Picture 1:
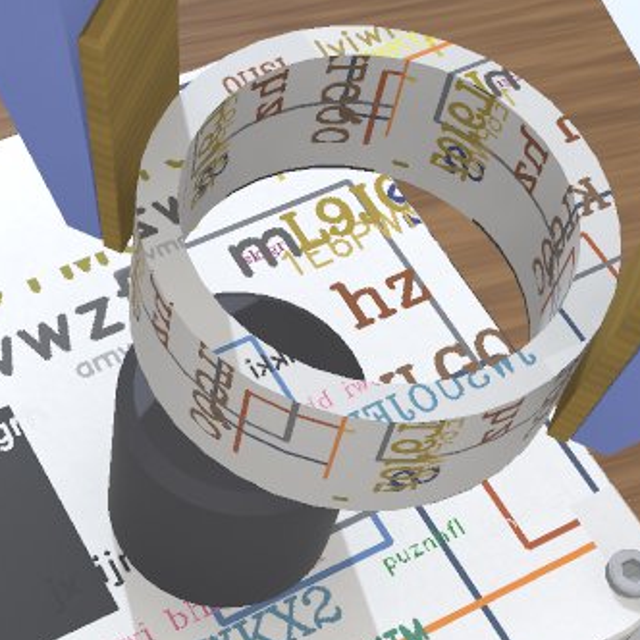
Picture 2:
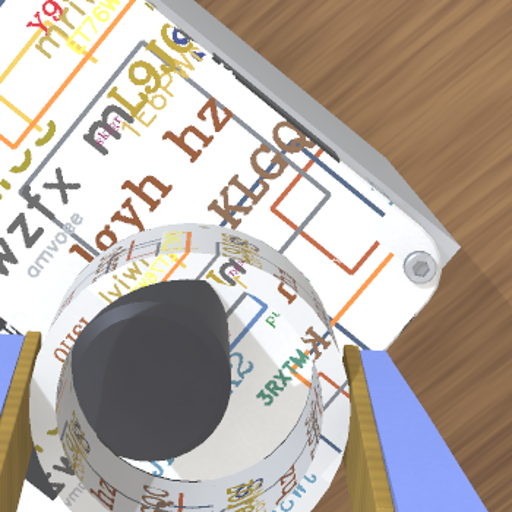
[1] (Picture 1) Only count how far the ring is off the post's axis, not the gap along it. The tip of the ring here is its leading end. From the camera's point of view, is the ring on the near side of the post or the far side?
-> The far side.
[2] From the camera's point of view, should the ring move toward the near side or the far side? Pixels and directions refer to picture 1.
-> Toward the near side.
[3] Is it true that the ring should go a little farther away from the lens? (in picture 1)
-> No
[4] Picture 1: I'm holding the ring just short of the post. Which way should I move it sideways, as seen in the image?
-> Left.
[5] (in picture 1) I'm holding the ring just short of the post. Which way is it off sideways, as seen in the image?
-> Right.
